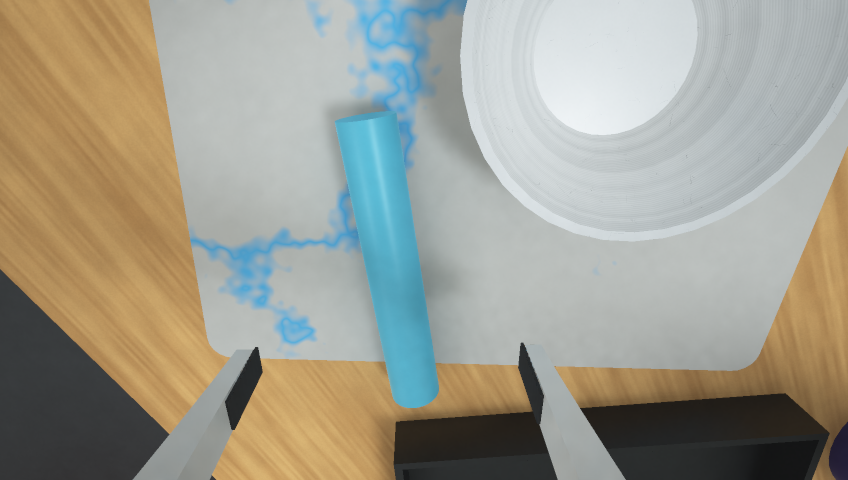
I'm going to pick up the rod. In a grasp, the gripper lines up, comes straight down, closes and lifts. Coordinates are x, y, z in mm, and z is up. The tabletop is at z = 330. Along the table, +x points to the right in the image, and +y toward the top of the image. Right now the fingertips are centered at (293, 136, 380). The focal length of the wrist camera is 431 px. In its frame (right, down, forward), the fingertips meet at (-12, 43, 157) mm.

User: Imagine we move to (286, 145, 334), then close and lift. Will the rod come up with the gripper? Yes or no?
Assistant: Yes

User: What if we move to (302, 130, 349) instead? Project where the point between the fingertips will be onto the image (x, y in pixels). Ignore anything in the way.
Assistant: (415, 323)

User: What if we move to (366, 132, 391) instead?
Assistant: (600, 384)

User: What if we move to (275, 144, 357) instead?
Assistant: (350, 305)

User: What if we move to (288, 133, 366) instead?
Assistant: (381, 342)

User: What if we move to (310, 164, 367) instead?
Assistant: (436, 270)

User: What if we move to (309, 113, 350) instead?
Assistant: (432, 357)

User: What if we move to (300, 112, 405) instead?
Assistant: (410, 463)
